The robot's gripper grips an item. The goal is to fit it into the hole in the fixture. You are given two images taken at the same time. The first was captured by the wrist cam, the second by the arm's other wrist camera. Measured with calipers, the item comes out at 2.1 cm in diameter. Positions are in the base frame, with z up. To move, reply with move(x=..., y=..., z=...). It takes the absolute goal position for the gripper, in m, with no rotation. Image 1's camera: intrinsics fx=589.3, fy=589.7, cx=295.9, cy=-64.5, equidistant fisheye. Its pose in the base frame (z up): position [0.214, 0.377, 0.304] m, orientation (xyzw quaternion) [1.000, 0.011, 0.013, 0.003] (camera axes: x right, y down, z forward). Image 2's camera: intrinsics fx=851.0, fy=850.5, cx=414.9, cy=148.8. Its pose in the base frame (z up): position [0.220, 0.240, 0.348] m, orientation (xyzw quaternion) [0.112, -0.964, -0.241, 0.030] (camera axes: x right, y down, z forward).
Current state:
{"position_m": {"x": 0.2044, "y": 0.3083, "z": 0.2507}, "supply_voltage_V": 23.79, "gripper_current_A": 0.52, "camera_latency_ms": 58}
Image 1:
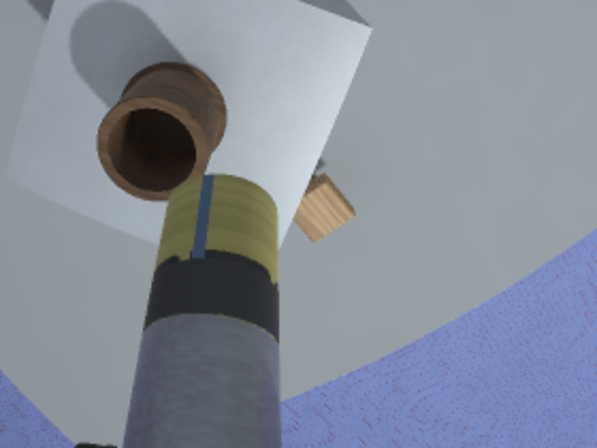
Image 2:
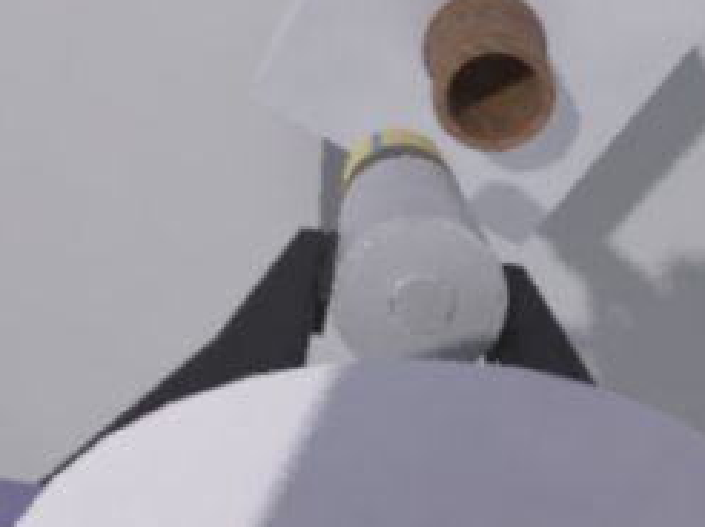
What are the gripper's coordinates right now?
{"x": 0.2044, "y": 0.3083, "z": 0.2507}
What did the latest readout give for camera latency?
58 ms
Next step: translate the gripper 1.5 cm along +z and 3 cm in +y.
move(x=0.2044, y=0.3383, z=0.2657)
